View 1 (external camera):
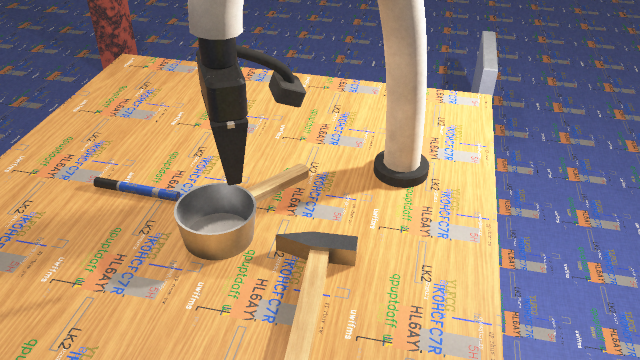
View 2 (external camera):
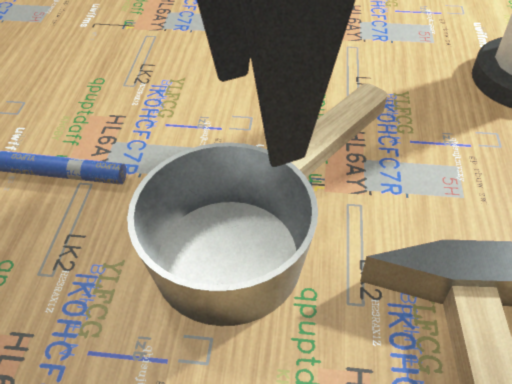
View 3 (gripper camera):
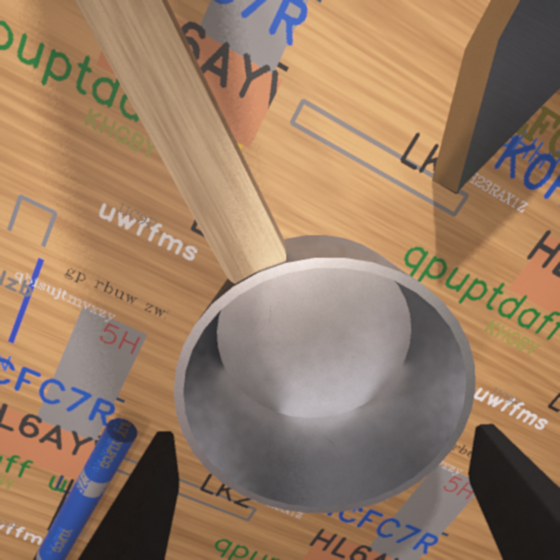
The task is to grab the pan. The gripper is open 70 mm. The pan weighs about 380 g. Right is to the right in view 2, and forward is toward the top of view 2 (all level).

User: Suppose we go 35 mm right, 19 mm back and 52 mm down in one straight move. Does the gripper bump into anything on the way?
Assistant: No
